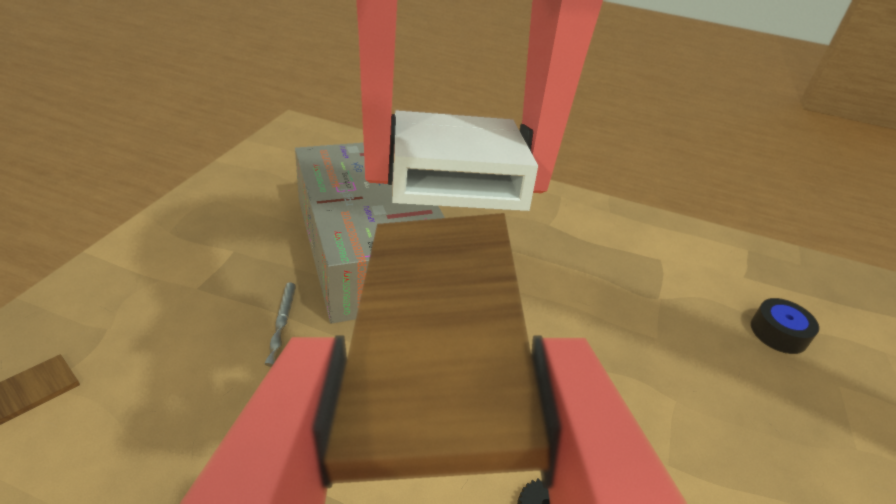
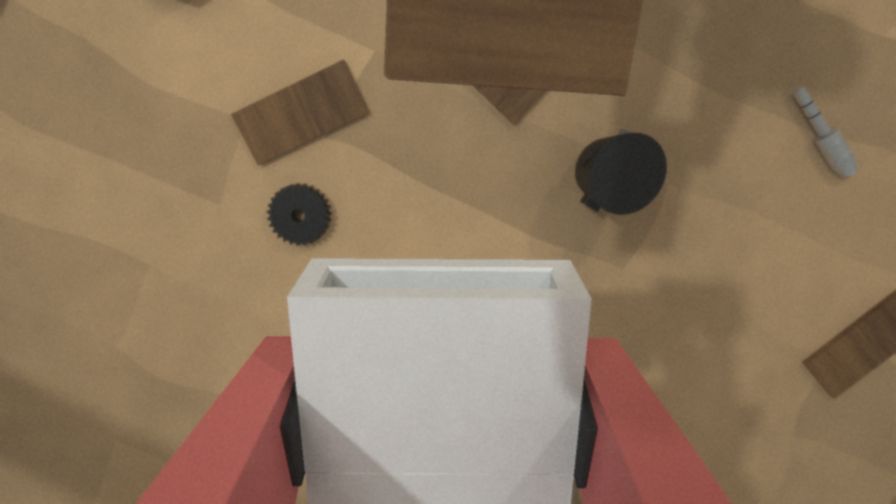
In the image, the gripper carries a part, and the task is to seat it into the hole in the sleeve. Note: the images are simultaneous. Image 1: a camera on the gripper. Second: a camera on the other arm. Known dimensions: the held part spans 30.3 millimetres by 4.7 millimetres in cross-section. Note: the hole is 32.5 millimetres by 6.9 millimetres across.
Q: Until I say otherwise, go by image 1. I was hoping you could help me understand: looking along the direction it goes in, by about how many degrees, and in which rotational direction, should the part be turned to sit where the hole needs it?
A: 11° clockwise
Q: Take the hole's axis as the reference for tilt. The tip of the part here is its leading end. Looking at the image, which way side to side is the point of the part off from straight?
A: Right
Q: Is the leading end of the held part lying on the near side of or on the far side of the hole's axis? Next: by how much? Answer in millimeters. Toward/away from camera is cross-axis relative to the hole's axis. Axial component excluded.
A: 3 mm to the near side
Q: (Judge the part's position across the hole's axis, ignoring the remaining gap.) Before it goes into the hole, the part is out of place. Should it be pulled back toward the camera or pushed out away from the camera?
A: Pushed out
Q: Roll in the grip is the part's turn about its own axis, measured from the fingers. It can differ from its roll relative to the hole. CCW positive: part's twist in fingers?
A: +6°
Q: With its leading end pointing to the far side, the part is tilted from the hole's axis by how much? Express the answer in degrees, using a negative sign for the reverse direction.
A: 1
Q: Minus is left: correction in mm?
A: 8 mm
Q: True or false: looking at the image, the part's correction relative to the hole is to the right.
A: True
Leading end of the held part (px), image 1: (441, 226)
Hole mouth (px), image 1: (464, 184)
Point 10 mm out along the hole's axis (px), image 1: (468, 200)
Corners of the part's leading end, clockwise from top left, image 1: (377, 223), (504, 212), (505, 229), (380, 240)
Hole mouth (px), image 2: (440, 277)
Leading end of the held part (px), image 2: (506, 86)
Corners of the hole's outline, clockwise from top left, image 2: (330, 267), (550, 268), (559, 287), (320, 286)
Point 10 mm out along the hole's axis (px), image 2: (440, 209)
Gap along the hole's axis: 26 mm
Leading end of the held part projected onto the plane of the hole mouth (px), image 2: (498, 278)
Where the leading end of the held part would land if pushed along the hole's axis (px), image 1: (435, 181)
